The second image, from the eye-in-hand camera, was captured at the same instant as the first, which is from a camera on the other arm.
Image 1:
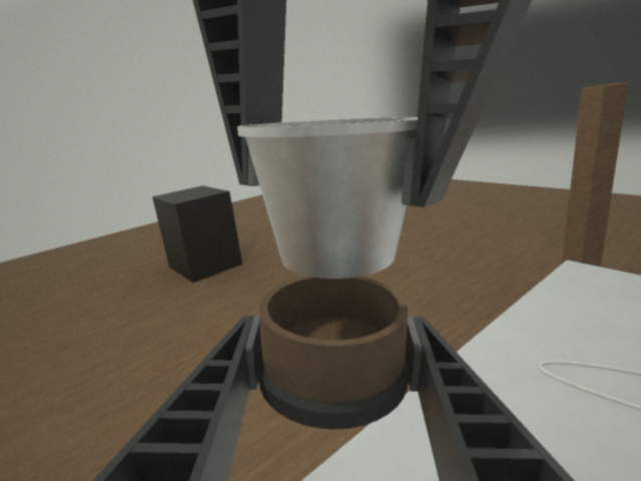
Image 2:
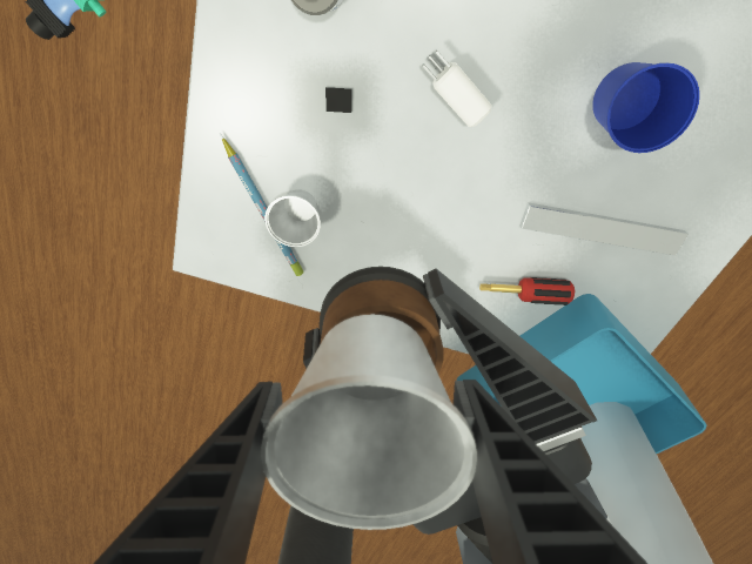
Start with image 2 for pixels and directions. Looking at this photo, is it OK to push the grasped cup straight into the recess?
Not yet. Tilt the grasped cup's tail end 2° right, pivoting on its leading end. Move the grasped cup 3 mm right and 8 mm farther from the camera. Then guide it straight in.
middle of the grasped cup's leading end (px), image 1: [337, 256]
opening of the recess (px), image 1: [333, 303]
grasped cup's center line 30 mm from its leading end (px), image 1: [334, 146]
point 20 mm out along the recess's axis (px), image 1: [333, 232]
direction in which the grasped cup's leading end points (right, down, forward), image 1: [0.05, 0.95, 0.31]
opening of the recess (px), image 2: [381, 358]
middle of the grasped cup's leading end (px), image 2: [372, 359]
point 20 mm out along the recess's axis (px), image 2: [383, 403]
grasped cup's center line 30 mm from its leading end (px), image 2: [369, 442]
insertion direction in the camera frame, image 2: [-0.02, -0.49, 0.87]
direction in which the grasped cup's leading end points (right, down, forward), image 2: [0.02, -0.49, 0.87]
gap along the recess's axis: 10 mm
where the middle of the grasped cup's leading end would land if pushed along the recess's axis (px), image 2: [372, 338]
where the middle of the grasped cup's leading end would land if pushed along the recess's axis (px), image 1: [337, 289]
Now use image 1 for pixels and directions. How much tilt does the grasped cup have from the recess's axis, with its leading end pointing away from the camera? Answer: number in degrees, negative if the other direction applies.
-1
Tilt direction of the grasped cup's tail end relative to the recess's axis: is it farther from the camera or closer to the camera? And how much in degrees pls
farther, 1°
